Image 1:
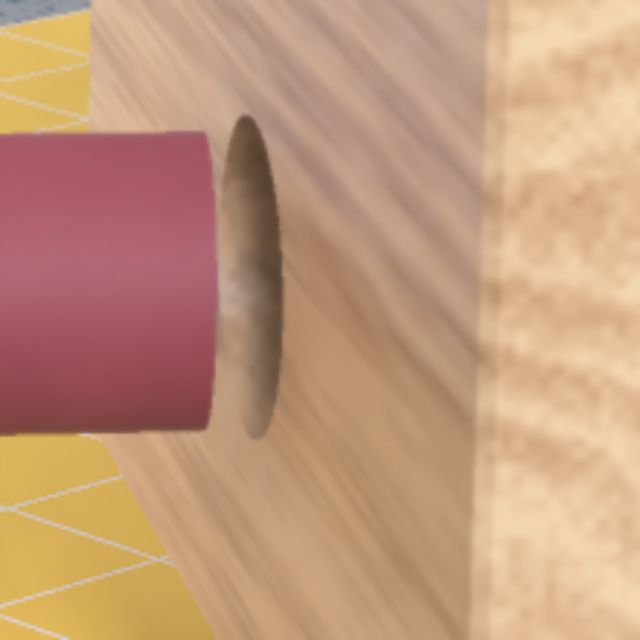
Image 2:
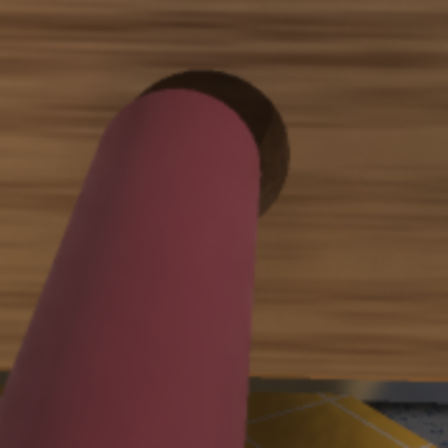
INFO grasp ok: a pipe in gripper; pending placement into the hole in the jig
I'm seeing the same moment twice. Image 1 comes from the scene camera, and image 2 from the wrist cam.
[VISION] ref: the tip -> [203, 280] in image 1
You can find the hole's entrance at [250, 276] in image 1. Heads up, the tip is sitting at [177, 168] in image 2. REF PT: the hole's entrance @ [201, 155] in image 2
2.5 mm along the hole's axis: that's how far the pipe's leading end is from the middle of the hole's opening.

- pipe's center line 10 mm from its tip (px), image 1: [48, 283]
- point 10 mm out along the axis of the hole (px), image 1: [97, 284]
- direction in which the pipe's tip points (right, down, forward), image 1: [0.96, 0.00, 0.28]
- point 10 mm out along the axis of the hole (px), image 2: [205, 181]
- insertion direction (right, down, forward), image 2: [0.00, -0.19, 0.98]
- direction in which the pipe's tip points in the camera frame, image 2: [0.10, -0.18, 0.98]
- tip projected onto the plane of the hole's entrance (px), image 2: [176, 162]
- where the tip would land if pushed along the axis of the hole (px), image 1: [241, 279]

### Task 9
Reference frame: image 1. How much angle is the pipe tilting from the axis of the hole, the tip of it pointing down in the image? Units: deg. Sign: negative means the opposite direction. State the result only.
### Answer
2

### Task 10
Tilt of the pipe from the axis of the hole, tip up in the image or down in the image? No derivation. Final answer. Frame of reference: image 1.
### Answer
down

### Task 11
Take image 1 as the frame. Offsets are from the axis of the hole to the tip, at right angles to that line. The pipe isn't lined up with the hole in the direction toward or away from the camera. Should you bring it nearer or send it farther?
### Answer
Nearer

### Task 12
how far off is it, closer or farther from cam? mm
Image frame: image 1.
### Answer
farther, 3.1 mm

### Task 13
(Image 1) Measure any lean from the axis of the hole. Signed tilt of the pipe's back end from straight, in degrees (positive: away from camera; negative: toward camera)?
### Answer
+5°

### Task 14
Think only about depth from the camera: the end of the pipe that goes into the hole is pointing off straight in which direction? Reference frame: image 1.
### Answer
Toward the camera
